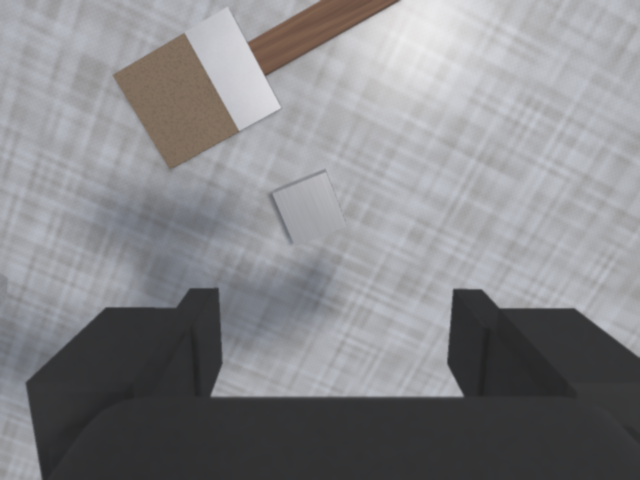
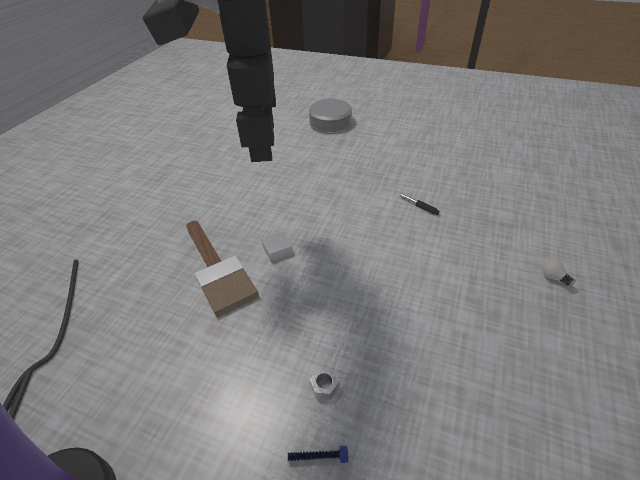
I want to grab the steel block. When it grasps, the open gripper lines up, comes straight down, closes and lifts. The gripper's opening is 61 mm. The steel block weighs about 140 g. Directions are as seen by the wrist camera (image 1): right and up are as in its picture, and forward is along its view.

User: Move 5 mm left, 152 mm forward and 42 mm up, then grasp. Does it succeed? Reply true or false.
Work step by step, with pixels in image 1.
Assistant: Open fingertips: (266, 206) and (371, 207)
Their height above the table: 7 mm
Way in: clear.
The fingers overlap it by 10 mm from their tips.
Width at the pads: 39 mm
Once gripped, the pads press on it head-on.
Weight: about 140 g
Center of mass: (310, 207), 1 mm horizontally from the middle of where it's gripped
The pads can hold that.
Answer: true

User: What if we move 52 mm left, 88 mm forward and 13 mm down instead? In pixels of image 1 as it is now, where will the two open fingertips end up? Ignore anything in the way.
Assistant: (145, 320) and (281, 320)

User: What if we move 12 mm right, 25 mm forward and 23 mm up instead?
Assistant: (275, 239) and (467, 239)

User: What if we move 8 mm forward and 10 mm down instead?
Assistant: (226, 357) and (441, 357)

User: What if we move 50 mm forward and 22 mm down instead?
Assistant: (248, 361) and (413, 361)

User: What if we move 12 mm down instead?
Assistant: (221, 369) and (449, 369)

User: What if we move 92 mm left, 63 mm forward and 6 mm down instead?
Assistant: (22, 313) and (176, 313)

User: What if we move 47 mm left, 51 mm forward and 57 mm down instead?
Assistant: (122, 455) and (286, 455)

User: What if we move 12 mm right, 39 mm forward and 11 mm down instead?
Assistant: (277, 338) and (453, 338)
